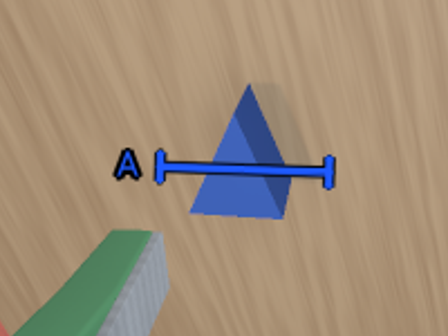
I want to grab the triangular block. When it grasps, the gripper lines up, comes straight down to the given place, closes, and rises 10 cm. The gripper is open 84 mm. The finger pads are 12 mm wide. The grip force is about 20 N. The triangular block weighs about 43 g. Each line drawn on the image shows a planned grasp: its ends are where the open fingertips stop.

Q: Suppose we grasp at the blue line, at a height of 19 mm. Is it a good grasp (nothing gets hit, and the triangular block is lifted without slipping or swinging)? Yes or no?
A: Yes
